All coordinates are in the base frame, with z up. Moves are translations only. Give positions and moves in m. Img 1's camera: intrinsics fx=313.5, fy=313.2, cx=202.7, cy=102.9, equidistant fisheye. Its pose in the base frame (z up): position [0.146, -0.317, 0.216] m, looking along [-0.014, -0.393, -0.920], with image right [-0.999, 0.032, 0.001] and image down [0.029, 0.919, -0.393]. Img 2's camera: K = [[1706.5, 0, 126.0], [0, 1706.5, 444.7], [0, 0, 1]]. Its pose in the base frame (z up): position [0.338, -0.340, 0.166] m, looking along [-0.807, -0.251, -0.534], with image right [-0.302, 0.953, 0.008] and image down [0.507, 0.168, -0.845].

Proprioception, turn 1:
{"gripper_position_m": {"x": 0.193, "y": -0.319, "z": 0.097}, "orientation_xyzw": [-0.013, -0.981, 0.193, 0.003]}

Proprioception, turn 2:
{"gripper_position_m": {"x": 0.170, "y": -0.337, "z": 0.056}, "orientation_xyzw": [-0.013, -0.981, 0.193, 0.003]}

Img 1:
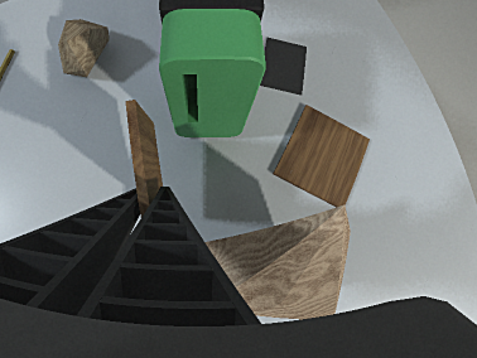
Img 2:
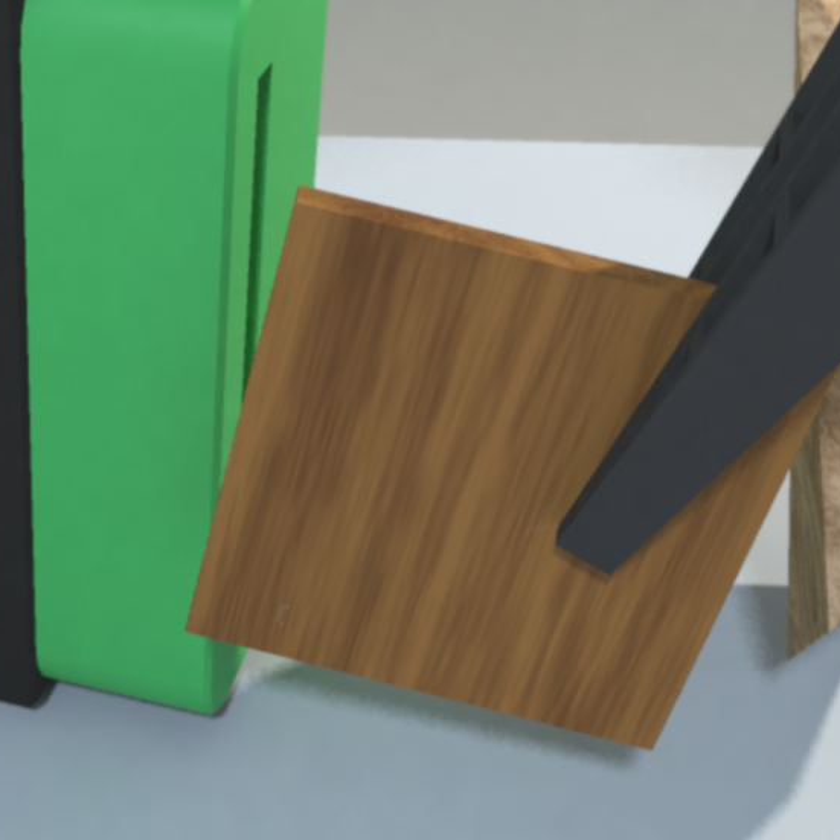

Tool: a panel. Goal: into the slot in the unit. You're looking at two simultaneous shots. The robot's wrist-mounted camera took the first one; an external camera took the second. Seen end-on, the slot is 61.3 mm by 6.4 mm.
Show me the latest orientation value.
[-0.013, -0.981, 0.193, 0.003]
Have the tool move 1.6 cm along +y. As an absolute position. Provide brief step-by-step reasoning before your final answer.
Now at {"x": 0.170, "y": -0.337, "z": 0.056}
Move by {"x": 0.000, "y": 0.016, "z": 0.000}
x: 0.170 + 0.000 = 0.170
y: -0.337 + 0.016 = -0.321
z: 0.056 + 0.000 = 0.056
=> {"x": 0.170, "y": -0.321, "z": 0.056}
